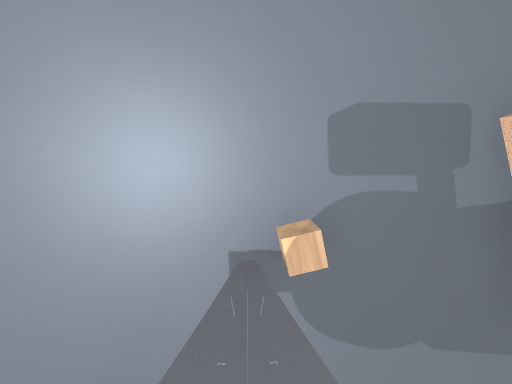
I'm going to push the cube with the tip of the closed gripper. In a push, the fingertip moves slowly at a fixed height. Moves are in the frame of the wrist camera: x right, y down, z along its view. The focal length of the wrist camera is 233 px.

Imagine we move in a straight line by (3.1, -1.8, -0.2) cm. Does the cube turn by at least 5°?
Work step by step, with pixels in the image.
The push goes from (247, 263) to (302, 232).
In the image, it goes mostly right.
The center of mass is at (300, 245).
The push's line passes above the center of mass.
Pushing right, above the center of mass, turns it clockwise.
Answer: Yes
